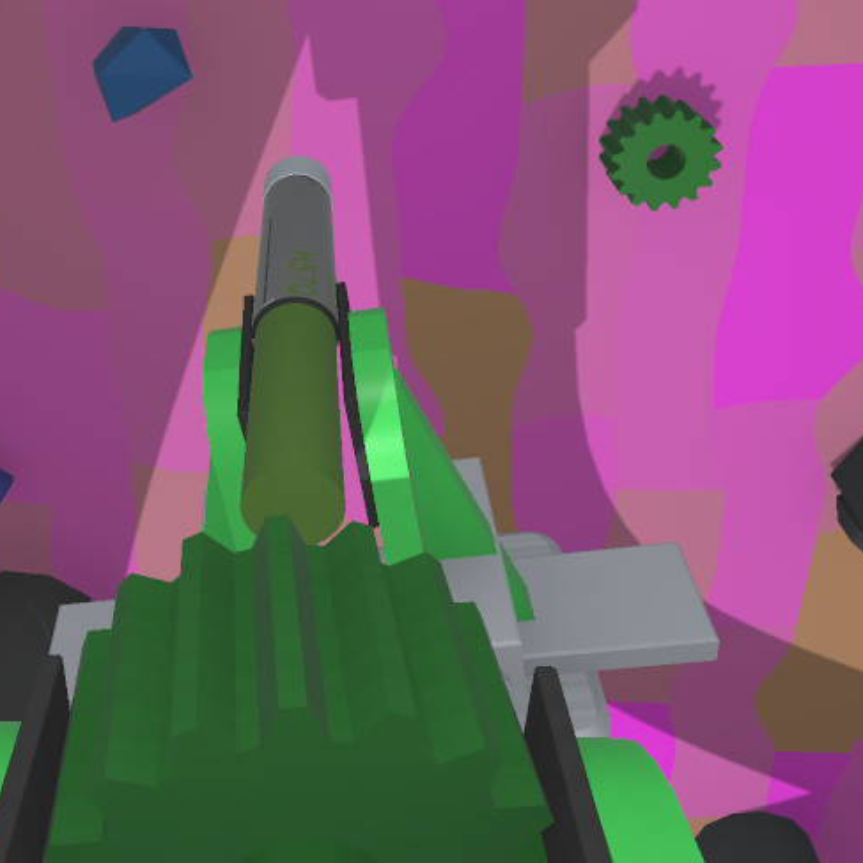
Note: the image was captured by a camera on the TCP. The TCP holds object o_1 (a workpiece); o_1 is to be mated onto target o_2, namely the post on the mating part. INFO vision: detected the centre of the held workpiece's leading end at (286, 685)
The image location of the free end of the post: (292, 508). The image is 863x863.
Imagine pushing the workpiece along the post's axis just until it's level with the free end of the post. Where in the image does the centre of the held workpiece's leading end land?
(290, 490)

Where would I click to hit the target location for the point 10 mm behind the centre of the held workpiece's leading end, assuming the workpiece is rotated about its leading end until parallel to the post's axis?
(283, 823)

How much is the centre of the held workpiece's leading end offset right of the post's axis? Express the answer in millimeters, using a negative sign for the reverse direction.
-0.3

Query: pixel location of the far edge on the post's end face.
(292, 547)

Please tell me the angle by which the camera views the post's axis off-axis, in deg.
43 degrees

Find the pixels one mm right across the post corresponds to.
10.4

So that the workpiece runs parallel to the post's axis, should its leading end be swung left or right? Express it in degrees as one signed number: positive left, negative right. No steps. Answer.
-5

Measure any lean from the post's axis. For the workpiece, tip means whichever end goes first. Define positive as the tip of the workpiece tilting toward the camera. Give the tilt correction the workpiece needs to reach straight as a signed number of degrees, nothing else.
5

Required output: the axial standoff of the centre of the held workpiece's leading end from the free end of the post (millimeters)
20.9 mm

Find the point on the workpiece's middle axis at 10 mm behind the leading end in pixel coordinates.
(296, 814)

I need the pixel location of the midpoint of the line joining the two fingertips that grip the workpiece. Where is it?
(295, 769)

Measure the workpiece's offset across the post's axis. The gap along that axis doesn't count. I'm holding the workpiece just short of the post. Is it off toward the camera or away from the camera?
It's off toward the camera.

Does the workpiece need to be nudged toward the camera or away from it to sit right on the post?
Away from it
